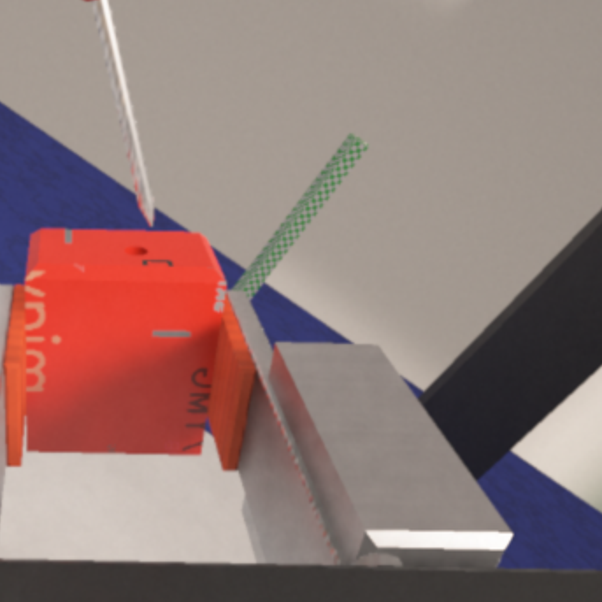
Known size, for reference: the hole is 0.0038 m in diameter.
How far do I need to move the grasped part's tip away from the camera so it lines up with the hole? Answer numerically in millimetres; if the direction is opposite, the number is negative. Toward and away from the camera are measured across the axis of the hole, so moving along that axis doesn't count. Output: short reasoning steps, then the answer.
Tip at (151, 226), hole at (136, 250)
Gap along the axis ≈ 5.9 mm
Pushed straight in, it lands at (148, 261)
Its miss has a component of 10.0 px closer to the camera
Scale that way ≈ 2.53 px/mm
Offset = 10.0 / 2.53 = 4.0 mm
Answer: 4.0

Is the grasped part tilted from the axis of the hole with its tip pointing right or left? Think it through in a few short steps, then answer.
Tip at (151, 226)
20 mm back along its center line: (121, 92)
If it were straight, that would be at (163, 88)
The difference has a component of 41.9 px left
At about 7.31 px/mm, that's 41.9 / 7.31 = 5.7 mm
Its tail end leans asin(5.7 / 20) = 17° that way, so its tip points right
Answer: right

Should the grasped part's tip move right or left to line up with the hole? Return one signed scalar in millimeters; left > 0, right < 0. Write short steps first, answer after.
Tip at (151, 226), hole at (136, 250)
Gap along the axis ≈ 5.9 mm
Pushed straight in, it lands at (148, 261)
Its miss has a component of 13.1 px right
Scale that way ≈ 6.4 px/mm
Offset = 13.1 / 6.4 = 2.0 mm
Answer: 2.0

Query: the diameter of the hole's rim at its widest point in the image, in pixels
24

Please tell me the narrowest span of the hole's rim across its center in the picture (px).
9

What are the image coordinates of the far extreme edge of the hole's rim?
(136, 246)
